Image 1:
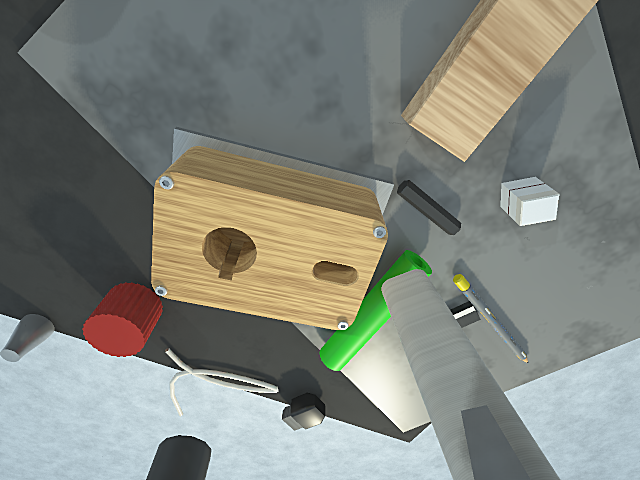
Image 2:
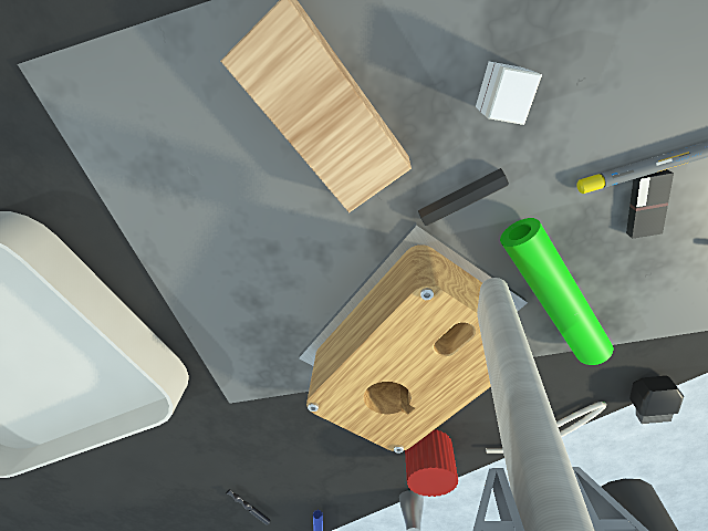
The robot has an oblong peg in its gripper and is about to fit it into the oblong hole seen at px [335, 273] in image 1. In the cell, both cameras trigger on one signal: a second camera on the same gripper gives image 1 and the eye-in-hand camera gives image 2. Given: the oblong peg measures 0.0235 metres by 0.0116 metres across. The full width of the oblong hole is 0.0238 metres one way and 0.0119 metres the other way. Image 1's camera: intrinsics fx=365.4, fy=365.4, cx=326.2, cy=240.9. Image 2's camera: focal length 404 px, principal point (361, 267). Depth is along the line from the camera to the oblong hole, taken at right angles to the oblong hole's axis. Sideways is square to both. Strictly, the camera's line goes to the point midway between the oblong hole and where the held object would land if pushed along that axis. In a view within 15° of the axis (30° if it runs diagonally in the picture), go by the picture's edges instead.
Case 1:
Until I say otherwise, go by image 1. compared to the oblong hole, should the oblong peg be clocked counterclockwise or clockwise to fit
clockwise
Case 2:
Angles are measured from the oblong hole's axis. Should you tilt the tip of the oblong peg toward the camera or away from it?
toward
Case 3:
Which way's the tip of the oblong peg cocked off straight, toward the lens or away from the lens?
Away
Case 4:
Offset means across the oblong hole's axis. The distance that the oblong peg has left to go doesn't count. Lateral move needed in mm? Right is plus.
-33.1 mm
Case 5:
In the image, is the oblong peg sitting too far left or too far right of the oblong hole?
Right
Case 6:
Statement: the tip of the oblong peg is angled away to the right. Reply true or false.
false
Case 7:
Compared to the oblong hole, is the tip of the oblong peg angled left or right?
Left.
